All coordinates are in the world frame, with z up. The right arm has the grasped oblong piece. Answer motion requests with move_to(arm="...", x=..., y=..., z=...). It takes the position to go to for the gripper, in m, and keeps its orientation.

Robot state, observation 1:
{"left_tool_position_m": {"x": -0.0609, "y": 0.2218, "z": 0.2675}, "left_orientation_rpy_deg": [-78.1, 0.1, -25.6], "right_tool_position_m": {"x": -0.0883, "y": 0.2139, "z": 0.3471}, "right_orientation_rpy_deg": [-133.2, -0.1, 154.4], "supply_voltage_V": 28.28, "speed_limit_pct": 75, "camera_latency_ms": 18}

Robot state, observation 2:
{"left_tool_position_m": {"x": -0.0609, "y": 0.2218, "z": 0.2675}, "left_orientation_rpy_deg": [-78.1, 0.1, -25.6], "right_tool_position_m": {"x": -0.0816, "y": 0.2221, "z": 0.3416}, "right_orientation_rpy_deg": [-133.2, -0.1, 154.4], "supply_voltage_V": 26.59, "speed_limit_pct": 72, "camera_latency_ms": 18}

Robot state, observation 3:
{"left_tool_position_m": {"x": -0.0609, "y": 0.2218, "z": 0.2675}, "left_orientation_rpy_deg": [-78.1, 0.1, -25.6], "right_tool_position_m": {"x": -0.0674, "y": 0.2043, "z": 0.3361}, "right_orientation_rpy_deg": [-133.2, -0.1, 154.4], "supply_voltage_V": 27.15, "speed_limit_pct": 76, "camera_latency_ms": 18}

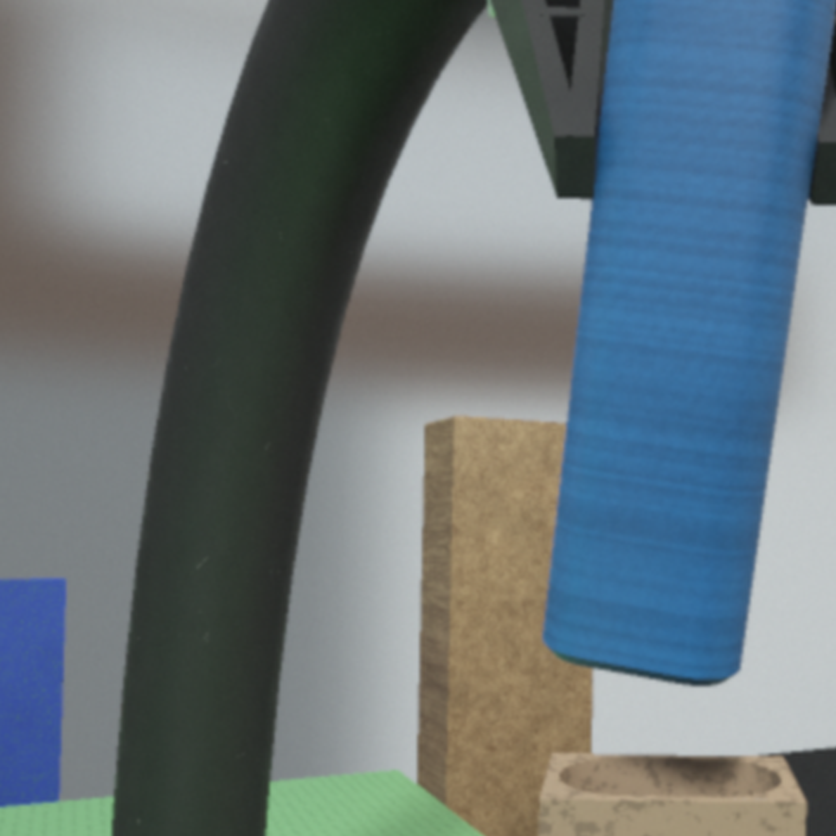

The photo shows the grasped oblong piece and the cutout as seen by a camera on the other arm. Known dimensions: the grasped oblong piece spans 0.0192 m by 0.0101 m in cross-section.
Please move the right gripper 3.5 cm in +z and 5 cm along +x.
move_to(arm="right", x=-0.0174, y=0.2043, z=0.3711)
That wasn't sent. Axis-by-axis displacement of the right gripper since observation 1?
{"x": 0.0209, "y": -0.0096, "z": -0.0110}
